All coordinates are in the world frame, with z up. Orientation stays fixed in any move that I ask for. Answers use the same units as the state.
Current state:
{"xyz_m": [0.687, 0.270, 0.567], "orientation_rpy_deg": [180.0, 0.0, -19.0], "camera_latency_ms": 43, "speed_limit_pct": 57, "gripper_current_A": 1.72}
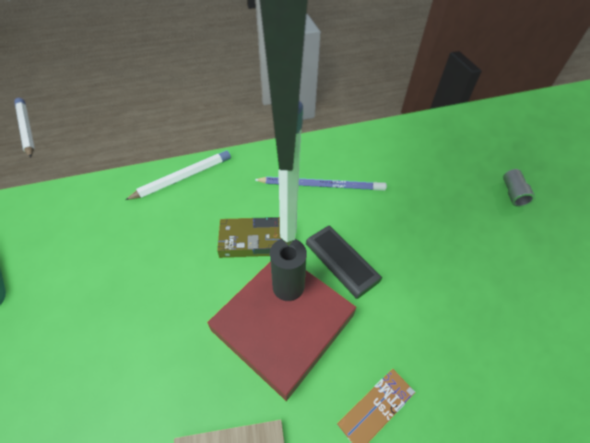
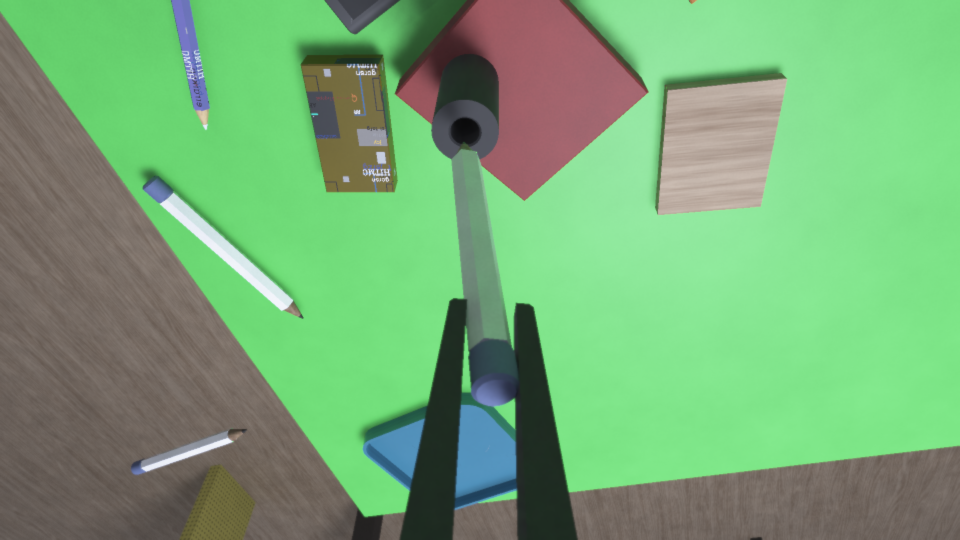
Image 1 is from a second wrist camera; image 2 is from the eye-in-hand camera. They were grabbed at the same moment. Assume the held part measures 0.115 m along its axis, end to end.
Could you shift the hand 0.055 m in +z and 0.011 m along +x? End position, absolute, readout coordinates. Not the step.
[0.698, 0.270, 0.622]
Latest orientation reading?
[180.0, 0.0, -19.0]
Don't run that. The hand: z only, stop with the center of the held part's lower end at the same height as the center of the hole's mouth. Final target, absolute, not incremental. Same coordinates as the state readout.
[0.687, 0.270, 0.558]
